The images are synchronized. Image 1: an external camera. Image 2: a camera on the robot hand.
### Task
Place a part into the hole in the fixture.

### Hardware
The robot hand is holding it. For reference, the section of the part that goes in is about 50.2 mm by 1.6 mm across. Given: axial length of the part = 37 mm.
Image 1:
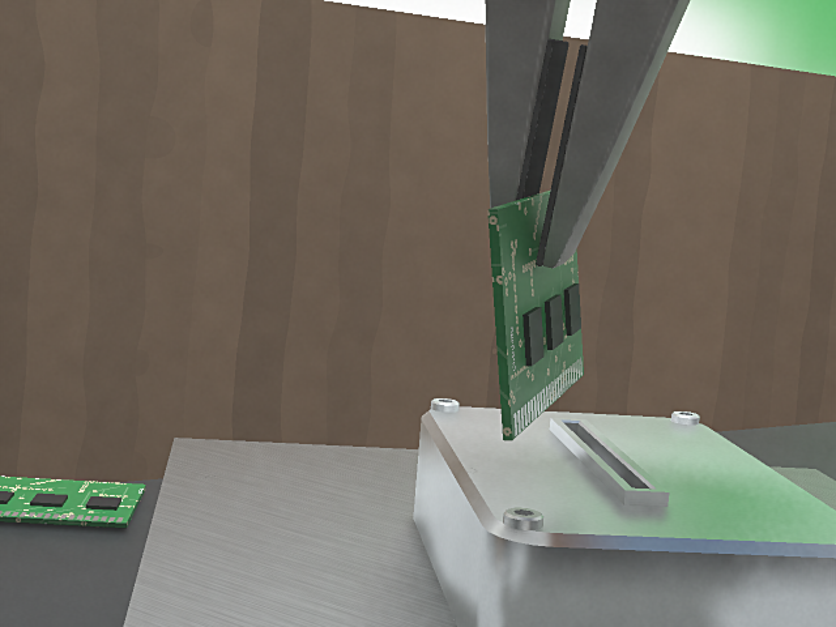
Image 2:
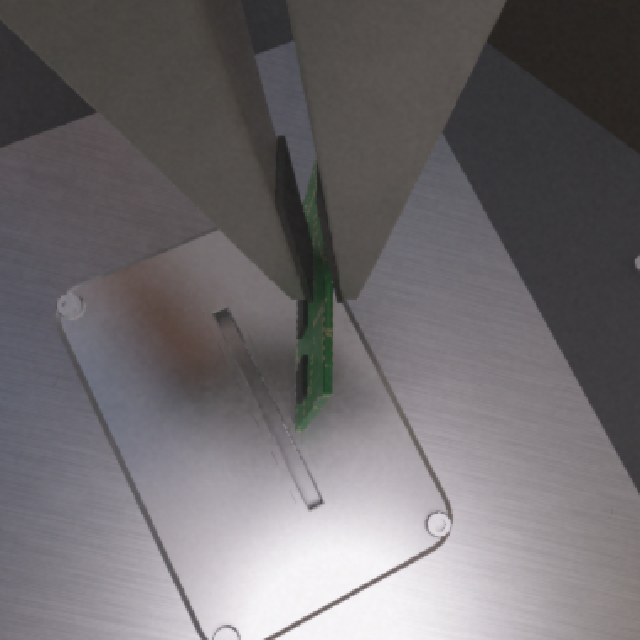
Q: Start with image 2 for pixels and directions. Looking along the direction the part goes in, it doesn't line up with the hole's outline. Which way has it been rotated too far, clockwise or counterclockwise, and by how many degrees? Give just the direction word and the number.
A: clockwise 27
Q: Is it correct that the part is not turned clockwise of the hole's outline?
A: No
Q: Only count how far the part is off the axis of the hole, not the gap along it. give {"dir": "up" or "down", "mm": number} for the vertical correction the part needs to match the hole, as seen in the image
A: {"dir": "down", "mm": 17.7}
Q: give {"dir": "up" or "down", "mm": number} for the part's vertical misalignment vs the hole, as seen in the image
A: {"dir": "up", "mm": 17.7}
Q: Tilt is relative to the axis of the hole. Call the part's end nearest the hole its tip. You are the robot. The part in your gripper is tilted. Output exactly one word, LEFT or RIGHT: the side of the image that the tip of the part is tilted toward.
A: LEFT
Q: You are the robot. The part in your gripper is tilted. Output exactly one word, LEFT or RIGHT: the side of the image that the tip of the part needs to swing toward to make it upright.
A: RIGHT
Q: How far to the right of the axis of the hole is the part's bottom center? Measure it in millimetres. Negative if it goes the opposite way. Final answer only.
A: 7.2
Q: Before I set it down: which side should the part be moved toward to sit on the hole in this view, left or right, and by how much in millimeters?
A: Left, 7.2 millimeters
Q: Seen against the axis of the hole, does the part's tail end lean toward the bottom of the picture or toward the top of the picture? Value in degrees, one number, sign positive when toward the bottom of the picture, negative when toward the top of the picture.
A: -4
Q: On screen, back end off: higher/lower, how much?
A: Higher, 4°
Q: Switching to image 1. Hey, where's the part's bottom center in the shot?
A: [547, 405]
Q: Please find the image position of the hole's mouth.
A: [603, 450]
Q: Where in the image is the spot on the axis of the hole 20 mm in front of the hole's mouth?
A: [613, 345]
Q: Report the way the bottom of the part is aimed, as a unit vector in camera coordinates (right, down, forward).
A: [0.07, 0.99, 0.15]
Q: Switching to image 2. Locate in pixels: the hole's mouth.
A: [267, 406]
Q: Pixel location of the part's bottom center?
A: [299, 322]
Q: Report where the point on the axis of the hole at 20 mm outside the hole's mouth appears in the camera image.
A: [262, 392]
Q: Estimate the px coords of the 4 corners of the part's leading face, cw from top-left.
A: [298, 223], [304, 223], [301, 430], [294, 429]
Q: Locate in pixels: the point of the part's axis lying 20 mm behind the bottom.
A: [313, 289]
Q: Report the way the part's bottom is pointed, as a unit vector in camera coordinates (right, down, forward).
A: [-0.26, 0.24, 0.94]
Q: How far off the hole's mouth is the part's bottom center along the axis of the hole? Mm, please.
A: 10.6 mm
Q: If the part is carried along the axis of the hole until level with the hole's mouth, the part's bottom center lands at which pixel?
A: [300, 334]
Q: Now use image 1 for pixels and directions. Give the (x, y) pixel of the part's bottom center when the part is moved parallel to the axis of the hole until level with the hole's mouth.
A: [542, 463]
